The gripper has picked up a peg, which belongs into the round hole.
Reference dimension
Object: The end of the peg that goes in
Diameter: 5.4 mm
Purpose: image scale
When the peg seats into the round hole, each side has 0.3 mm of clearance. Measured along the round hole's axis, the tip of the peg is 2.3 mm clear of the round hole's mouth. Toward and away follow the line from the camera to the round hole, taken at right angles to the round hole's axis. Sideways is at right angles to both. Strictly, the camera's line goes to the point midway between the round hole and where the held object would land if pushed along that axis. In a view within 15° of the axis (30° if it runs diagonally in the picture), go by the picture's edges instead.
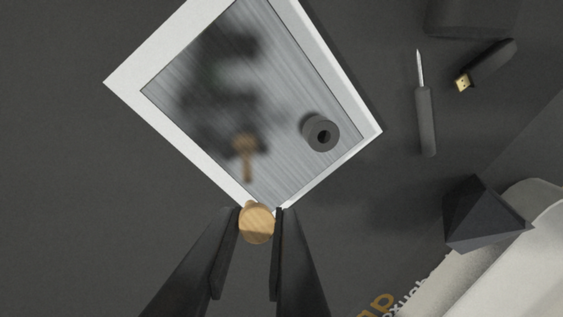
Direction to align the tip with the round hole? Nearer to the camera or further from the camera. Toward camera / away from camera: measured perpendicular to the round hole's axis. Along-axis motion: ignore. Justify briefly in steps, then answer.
Tip at x=250, y=205, round hole at x=324, y=136
Gap along the axis ≈ 2.3 mm
Pushed straight in, it lands at x=250, y=202
Its miss has a component of 28.8 px further from the camera
Scale that way ≈ 2.02 px/mm
Offset = 28.8 / 2.02 = 14.3 mm
Final answer: Nearer
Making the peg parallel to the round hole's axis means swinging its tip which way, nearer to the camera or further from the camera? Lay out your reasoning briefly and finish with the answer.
Tip at x=250, y=205
30 mm back along its center line: x=257, y=223
If it were straight, that would be at x=256, y=252
The difference has a component of 22.7 px nearer to the camera
At about 2.44 px/mm, that's 22.7 / 2.44 = 9.3 mm
Its back end leans asin(9.3 / 30) = 18° that way, so its tip points further from the camera
Final answer: Nearer
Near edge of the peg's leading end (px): x=247, y=200
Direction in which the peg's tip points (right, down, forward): [-0.19, -0.02, 0.98]
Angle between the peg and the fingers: 25°
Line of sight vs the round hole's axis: 26°
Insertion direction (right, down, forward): [-0.17, -0.37, 0.91]
